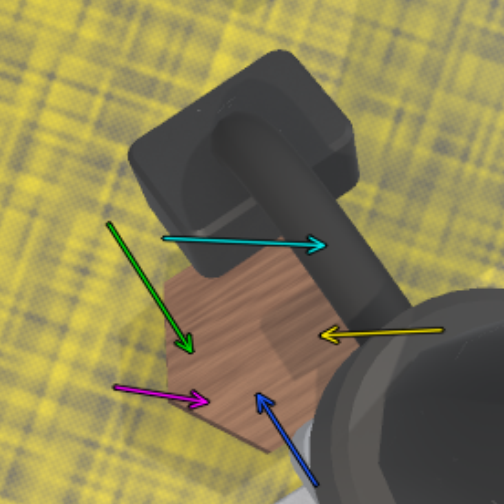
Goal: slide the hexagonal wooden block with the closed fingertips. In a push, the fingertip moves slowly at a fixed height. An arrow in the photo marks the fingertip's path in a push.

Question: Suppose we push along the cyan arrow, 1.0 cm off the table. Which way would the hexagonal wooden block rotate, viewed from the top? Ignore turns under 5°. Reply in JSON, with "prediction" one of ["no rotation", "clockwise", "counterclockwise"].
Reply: {"prediction": "clockwise"}
